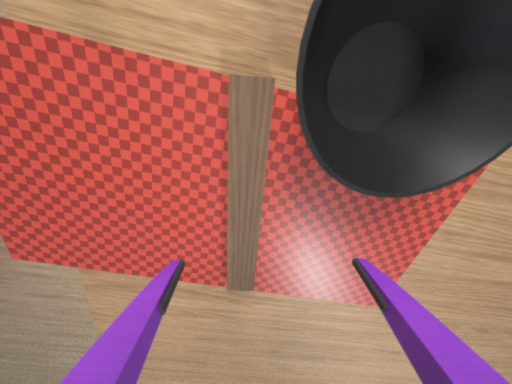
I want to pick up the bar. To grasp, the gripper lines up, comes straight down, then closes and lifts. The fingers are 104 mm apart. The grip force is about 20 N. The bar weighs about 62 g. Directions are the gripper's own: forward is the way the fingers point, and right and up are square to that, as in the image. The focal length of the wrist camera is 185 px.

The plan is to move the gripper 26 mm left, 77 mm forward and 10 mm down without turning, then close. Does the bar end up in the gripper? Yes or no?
Yes

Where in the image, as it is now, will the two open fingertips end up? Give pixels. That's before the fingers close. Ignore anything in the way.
(186, 210) and (288, 209)

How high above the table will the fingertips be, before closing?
7 mm
